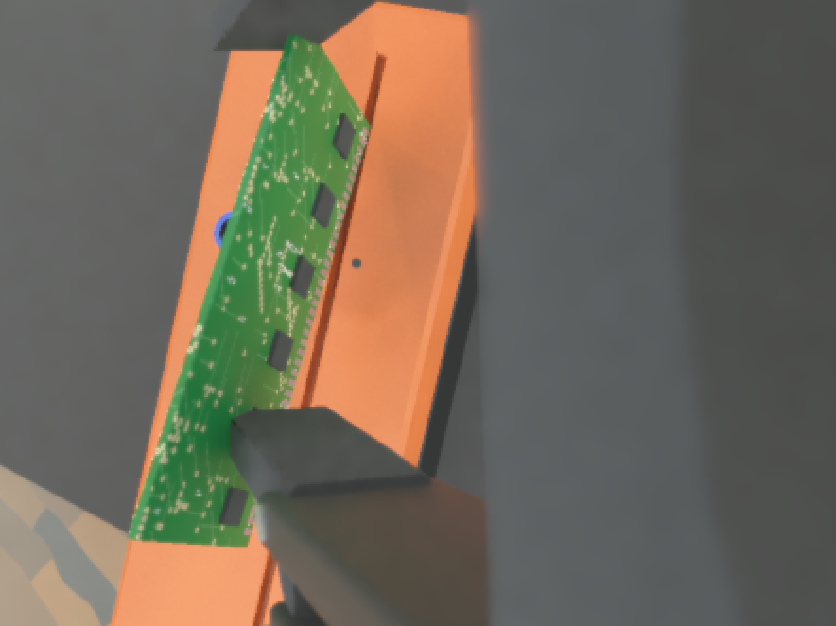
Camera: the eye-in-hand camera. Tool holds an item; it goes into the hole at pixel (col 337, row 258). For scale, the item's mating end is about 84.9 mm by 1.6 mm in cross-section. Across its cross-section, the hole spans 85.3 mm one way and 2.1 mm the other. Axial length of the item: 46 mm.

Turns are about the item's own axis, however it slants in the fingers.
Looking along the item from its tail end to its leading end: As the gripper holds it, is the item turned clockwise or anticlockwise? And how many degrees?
clockwise, 13°
